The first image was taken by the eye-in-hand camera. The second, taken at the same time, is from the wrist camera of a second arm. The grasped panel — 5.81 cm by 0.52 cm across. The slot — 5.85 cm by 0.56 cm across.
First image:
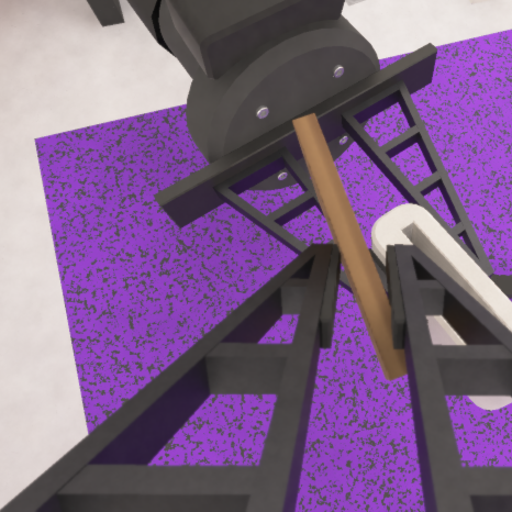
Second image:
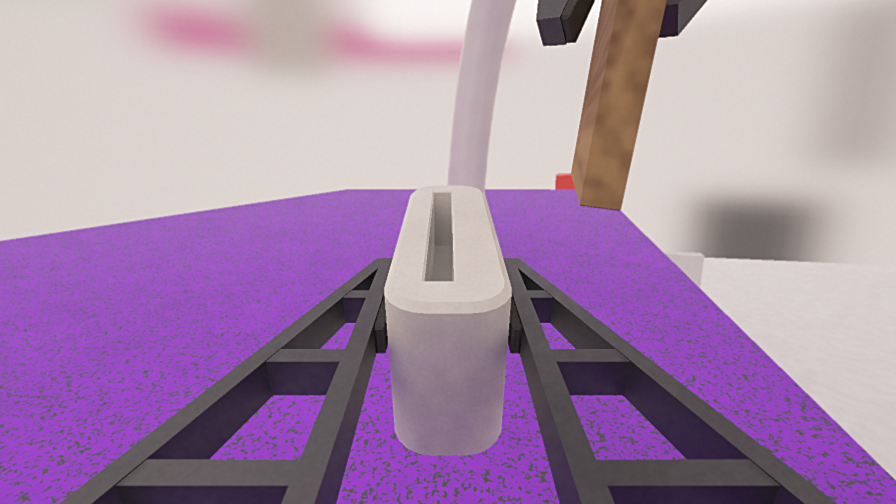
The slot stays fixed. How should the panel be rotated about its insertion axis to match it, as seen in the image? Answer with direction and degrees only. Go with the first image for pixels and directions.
counterclockwise 16 degrees
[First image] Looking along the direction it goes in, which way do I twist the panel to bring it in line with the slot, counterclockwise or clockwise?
Twist it 16° counterclockwise.
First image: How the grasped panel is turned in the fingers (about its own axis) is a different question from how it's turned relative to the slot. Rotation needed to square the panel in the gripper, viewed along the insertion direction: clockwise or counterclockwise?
Clockwise
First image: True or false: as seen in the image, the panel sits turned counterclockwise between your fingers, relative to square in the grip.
True
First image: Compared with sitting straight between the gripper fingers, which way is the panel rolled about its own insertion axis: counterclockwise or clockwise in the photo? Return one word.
counterclockwise
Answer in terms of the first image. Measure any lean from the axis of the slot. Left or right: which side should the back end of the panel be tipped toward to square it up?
Left
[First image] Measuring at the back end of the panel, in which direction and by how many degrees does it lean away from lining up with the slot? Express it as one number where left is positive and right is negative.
-2°
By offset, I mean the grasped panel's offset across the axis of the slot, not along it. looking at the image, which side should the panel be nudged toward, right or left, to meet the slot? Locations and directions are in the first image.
right
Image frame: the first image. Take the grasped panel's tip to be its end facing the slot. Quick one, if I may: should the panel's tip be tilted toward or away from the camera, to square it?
Toward
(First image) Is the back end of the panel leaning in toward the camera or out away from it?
toward
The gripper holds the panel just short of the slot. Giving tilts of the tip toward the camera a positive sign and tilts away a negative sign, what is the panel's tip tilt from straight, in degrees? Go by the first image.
-9°
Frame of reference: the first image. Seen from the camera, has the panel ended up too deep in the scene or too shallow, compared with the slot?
Too shallow
